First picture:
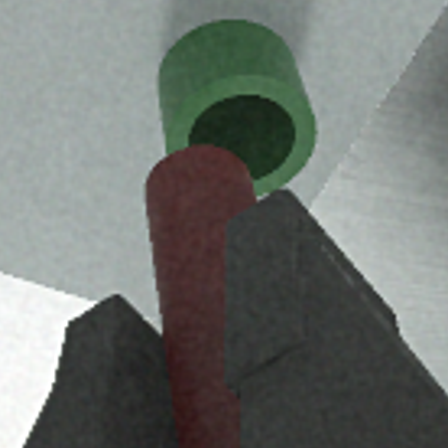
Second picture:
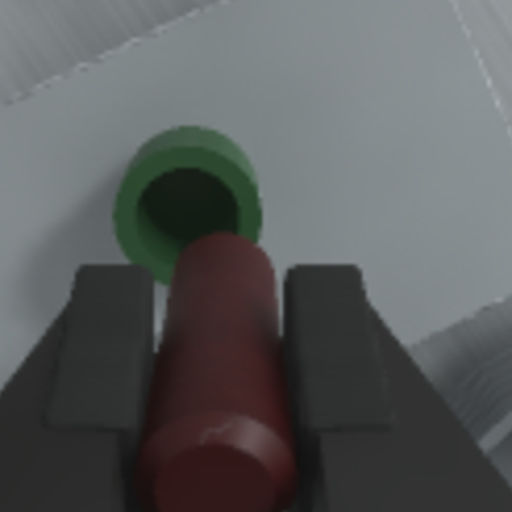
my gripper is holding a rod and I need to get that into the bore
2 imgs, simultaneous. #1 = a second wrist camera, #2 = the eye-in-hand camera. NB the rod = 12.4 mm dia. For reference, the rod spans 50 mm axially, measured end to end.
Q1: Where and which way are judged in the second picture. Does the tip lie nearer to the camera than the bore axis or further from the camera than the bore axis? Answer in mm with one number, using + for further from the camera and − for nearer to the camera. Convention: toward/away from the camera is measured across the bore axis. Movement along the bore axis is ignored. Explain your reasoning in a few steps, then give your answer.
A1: The second picture: tip at [223, 277], bore at [187, 219]
The first picture: tip at [196, 180], bore at [241, 140]
Let g be the gap along the axis, d the offset away from the second picture's camera, and s the offset to the right in the second picture
s ≈ 4.8 mm
In the second picture it looks 6.6 mm out along the axis: 0.27 g + 0.96 d - 0.06 s = 6.6
In the first picture it looks 3.3 mm out along the axis: 0.6 g - 0.74 d + 0.3 s = 3.3
Solving: g = 8.9 mm, d = 4.7 mm
So: 4.7

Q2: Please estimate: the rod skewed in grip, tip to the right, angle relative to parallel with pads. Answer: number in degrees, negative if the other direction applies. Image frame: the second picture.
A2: 1

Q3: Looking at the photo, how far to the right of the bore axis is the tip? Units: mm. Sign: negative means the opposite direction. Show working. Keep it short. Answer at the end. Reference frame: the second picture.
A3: Tip at [223, 277], bore at [187, 219]
Gap along the axis ≈ 8.8 mm
Pushed straight in, it lands at [223, 255]
Its miss has a component of 37.5 px to the right
Scale that way ≈ 7.8 px/mm
Offset = 37.5 / 7.8 = 4.8 mm
So: 4.8
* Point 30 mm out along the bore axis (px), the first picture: [284, 312]
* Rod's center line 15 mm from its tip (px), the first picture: [213, 267]
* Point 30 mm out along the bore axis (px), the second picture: [178, 300]
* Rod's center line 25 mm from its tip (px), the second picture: [220, 361]
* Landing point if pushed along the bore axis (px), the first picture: [188, 136]
